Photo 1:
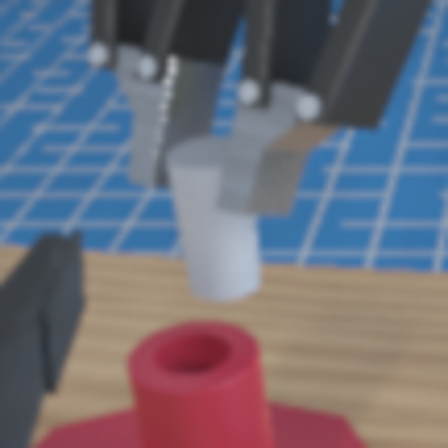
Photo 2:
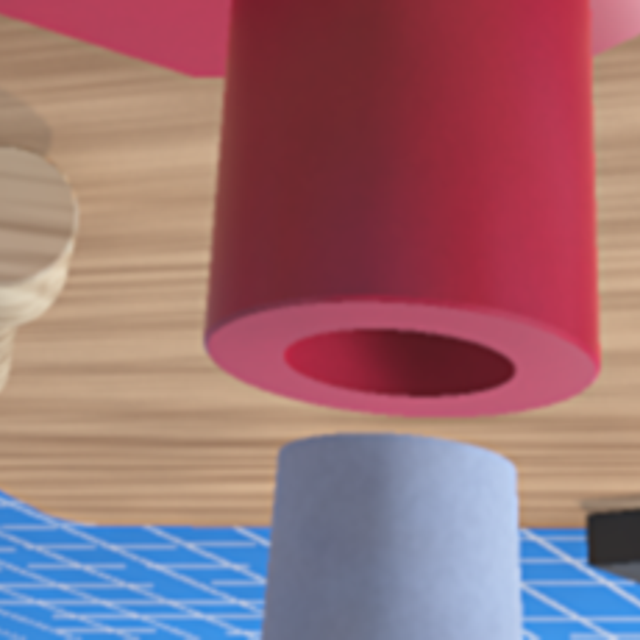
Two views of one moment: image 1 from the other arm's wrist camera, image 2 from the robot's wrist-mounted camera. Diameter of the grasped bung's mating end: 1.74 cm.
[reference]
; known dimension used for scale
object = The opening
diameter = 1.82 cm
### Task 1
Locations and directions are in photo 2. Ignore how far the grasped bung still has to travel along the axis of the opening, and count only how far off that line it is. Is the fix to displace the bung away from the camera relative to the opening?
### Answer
Yes
